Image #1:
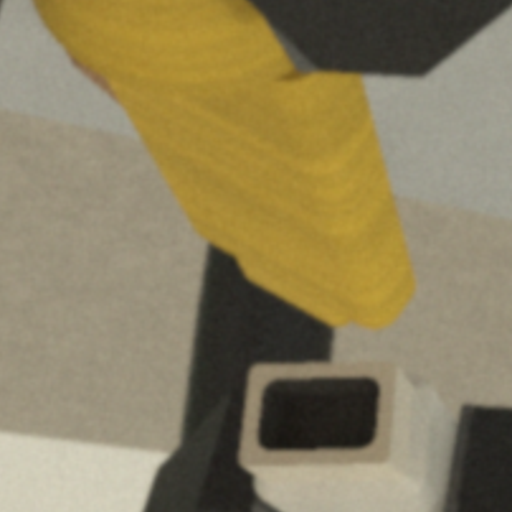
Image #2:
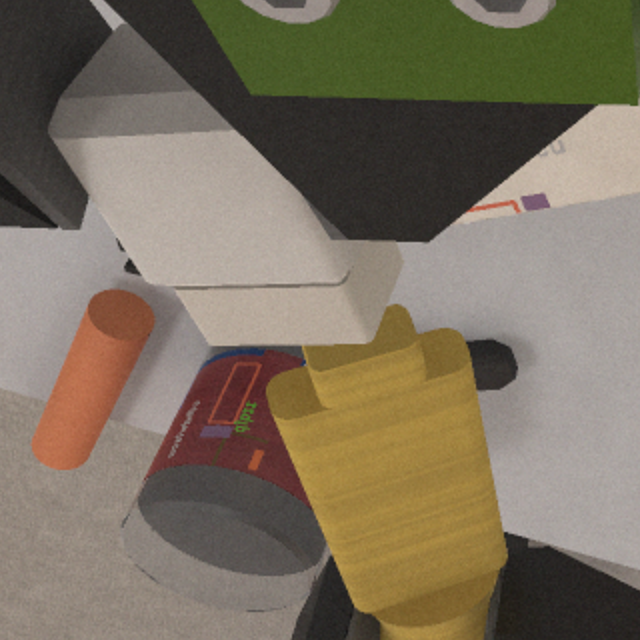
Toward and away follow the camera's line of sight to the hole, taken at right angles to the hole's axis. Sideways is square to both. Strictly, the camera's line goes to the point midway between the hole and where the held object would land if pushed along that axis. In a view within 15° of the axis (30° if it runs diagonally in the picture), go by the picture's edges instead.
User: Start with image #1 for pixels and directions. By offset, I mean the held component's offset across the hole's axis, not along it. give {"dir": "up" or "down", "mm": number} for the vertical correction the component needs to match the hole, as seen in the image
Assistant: {"dir": "down", "mm": 9.2}
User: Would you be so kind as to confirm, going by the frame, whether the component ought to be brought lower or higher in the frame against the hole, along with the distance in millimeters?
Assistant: Lower, 9.2 mm
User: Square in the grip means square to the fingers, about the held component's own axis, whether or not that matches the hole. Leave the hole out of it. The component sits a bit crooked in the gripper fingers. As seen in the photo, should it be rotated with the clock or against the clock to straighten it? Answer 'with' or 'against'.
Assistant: against
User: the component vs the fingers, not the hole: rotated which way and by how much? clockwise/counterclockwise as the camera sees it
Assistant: clockwise, 24°
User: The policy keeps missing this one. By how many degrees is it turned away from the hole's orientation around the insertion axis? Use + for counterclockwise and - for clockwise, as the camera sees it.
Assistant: -29°
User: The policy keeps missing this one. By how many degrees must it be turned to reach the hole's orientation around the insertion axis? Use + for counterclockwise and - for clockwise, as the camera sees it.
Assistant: 29°
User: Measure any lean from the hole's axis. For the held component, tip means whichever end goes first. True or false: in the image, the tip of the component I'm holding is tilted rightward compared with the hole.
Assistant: False
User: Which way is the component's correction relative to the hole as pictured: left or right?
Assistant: Left
